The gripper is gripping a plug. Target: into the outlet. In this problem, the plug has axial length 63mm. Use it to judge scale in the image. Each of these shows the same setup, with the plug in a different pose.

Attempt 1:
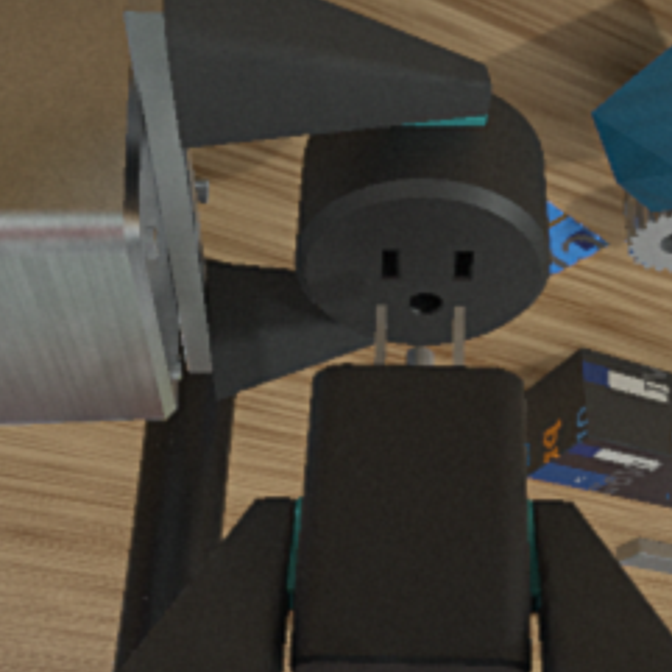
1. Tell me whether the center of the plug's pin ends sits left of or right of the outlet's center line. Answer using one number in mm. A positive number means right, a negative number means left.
-1.0
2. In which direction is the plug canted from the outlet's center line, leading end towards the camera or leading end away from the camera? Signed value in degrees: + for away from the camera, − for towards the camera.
-1
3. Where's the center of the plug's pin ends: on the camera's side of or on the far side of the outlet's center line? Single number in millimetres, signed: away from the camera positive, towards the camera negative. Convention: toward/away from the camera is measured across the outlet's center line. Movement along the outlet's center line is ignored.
-1.8
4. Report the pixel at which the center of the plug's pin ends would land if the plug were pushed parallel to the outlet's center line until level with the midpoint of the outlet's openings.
(420, 277)

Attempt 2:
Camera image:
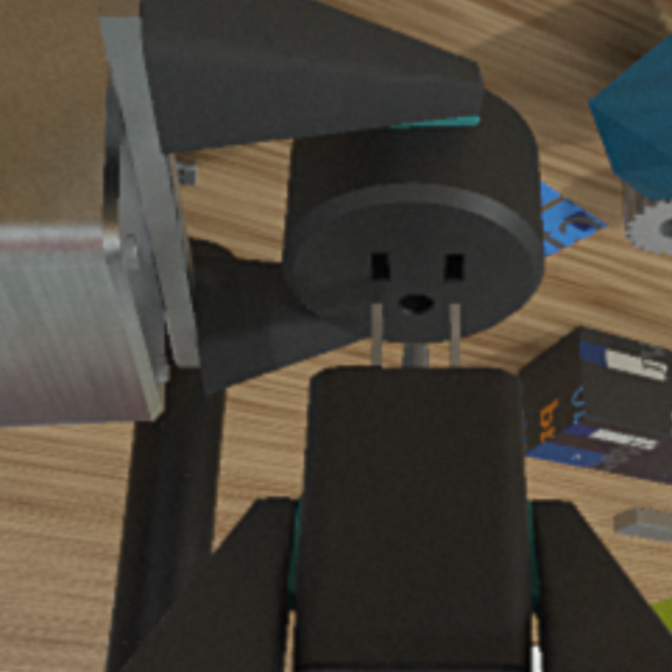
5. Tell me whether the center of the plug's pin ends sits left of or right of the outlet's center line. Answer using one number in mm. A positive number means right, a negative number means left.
0.0
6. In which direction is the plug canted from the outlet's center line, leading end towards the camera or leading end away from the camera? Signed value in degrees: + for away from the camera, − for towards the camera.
0
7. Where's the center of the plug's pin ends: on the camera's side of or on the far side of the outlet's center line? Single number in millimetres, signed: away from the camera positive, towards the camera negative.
0.0
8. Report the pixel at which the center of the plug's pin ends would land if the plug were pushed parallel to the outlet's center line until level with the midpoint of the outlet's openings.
(416, 285)

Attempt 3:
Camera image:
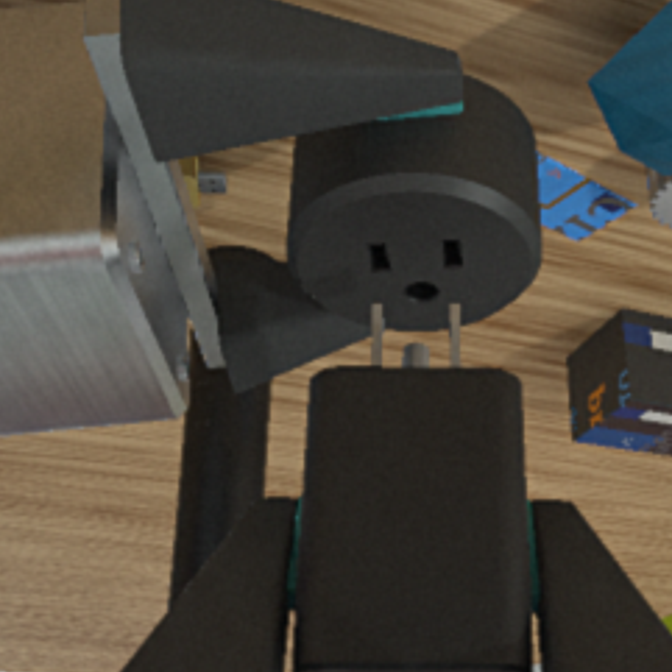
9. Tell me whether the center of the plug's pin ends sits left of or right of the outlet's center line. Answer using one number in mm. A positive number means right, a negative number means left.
-0.3
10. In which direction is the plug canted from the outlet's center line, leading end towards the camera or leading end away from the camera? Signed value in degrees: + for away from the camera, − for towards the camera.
0
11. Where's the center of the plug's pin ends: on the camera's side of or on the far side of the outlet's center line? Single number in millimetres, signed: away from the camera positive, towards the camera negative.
-2.7
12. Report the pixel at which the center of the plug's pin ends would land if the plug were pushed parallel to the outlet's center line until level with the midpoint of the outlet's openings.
(416, 264)

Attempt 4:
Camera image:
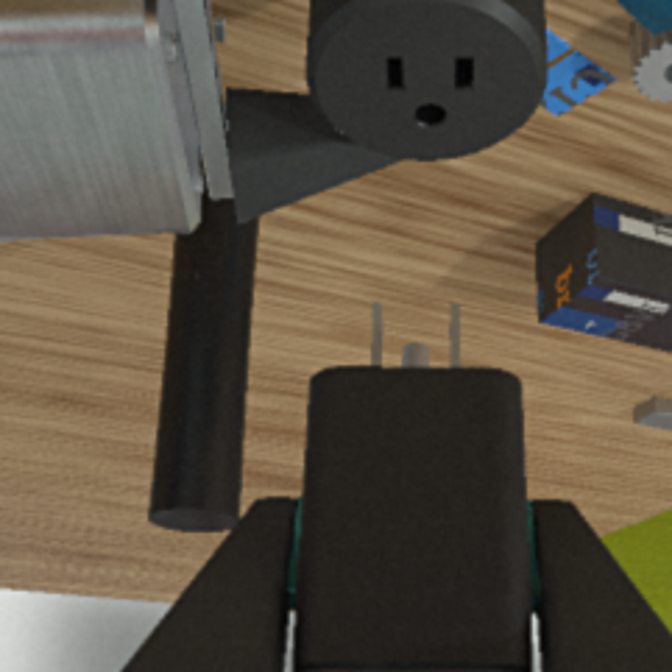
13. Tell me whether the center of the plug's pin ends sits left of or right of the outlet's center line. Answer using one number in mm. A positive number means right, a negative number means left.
-2.1
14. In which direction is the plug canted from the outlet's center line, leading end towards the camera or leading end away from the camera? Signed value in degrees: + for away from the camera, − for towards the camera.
3
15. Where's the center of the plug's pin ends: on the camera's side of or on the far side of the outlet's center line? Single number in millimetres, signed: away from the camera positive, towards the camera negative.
1.2
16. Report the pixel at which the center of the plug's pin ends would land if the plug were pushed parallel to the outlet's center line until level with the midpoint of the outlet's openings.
(418, 98)

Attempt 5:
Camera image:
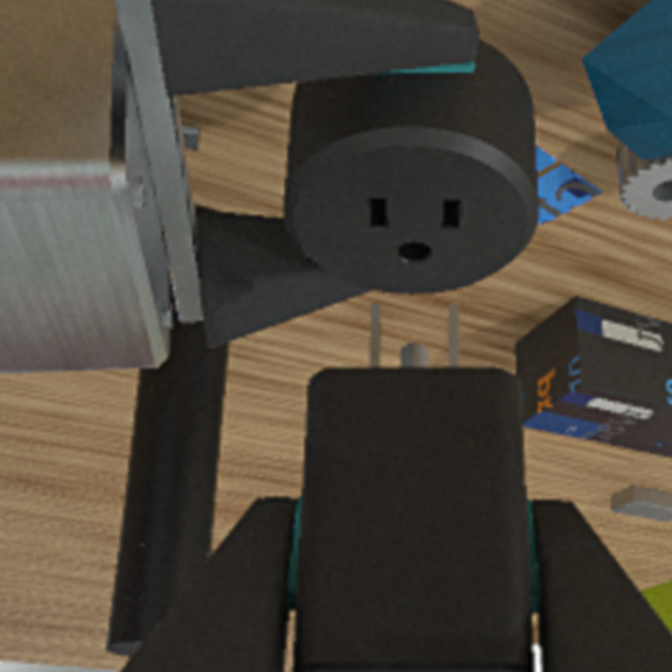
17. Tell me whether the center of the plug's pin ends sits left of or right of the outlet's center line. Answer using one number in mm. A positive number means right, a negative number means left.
0.2
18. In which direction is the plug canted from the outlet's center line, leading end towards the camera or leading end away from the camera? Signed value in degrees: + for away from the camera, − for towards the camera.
0
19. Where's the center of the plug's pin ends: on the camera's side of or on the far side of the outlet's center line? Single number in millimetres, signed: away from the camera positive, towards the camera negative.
0.2
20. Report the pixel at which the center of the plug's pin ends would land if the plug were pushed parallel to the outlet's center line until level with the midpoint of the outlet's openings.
(415, 233)
